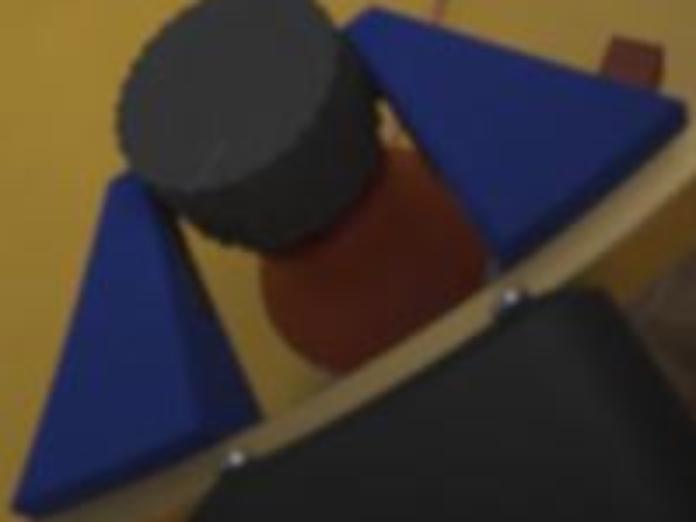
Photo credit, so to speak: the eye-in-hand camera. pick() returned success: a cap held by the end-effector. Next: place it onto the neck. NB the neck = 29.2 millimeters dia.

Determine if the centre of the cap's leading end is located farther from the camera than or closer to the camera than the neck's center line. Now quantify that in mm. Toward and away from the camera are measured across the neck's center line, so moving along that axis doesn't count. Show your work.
Leading end at [276, 148], neck at [306, 182]
Gap along the axis ≈ 13.3 mm
Pushed straight on, it lands at [305, 181]
Its miss has a component of 1.2 px farther from the camera
Scale that way ≈ 4.69 px/mm
Offset = 1.2 / 4.69 = 0.3 mm
So: farther, 0.3 mm
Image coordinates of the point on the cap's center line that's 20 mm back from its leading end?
[224, 84]
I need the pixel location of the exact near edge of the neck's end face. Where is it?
[351, 233]
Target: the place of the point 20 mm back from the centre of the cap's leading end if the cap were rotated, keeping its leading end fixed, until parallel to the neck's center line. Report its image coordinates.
[224, 89]
